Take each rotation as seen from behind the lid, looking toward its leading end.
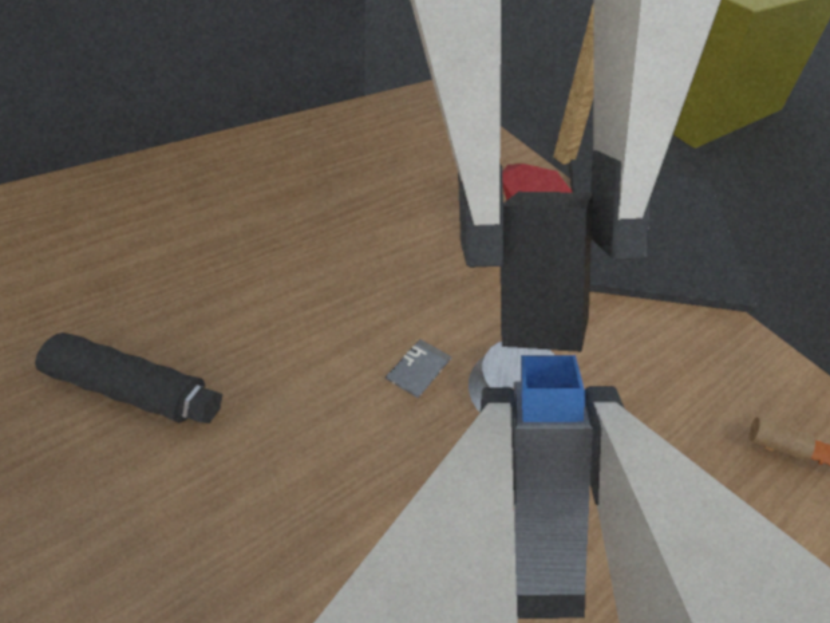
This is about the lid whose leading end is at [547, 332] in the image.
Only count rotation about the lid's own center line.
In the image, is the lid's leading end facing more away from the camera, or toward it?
Away

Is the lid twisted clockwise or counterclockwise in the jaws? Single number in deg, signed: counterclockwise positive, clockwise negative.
-19

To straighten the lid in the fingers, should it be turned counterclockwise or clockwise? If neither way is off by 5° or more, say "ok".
Counterclockwise
